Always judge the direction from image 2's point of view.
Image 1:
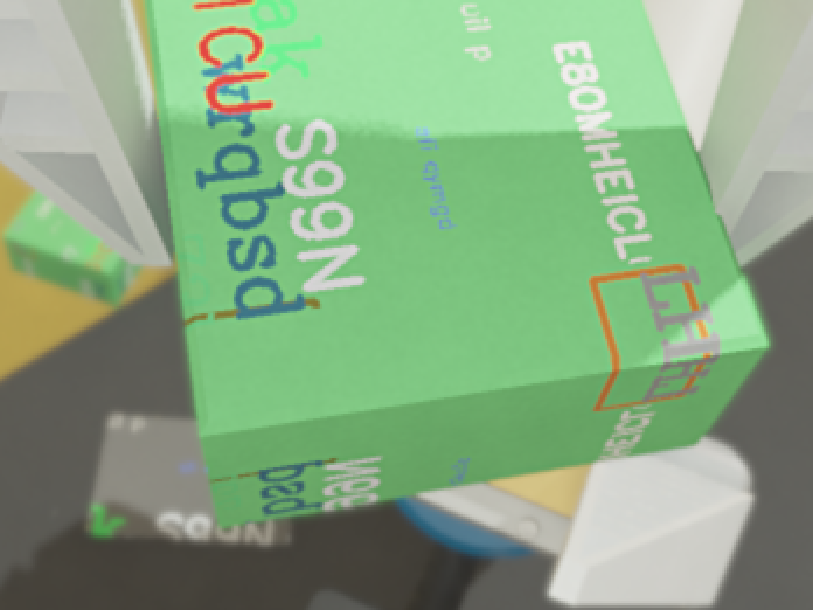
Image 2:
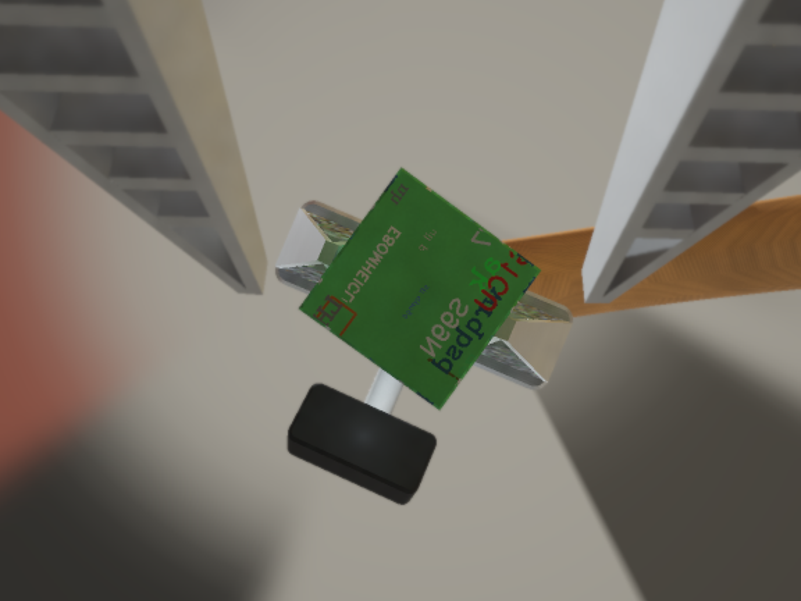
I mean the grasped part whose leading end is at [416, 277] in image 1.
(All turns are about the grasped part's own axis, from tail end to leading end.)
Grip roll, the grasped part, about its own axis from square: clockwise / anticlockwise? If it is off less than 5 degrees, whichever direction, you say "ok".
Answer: clockwise

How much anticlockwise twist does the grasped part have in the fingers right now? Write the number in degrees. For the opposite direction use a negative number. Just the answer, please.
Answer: -12.9

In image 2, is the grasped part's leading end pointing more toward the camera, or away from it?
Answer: toward
